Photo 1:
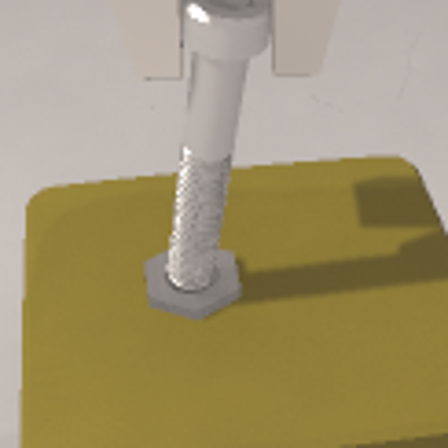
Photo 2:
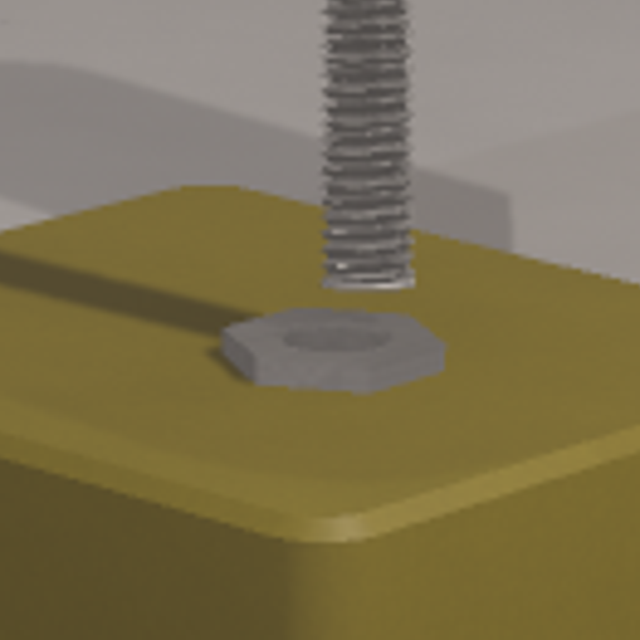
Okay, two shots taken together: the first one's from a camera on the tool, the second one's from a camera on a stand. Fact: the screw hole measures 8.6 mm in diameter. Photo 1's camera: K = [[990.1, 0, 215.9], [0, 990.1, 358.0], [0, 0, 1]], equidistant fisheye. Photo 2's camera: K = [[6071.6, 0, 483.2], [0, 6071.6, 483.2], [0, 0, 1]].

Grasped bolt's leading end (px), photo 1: (190, 273)
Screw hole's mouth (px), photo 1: (191, 274)
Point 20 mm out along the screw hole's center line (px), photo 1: (186, 183)
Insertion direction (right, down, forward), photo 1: [0.03, 0.68, 0.73]
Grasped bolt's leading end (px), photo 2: (367, 286)
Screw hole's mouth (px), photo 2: (334, 336)
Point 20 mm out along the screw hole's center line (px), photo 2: (338, 95)
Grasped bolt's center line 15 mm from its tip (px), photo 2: (367, 101)
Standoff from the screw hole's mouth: 3.6 mm
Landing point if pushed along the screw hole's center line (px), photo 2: (367, 328)
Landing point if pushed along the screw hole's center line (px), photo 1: (191, 288)
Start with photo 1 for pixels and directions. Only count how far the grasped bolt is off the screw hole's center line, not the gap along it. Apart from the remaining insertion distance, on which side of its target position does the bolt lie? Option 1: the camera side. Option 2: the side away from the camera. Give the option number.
1
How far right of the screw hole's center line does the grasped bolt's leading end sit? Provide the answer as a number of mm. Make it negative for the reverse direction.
-0.2
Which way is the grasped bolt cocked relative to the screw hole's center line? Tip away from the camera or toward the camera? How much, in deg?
6.0° away
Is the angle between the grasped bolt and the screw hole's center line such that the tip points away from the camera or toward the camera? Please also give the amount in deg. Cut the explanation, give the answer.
6.0° away
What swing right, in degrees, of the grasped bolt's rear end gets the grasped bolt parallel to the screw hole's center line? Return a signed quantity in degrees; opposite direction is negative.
-7.6
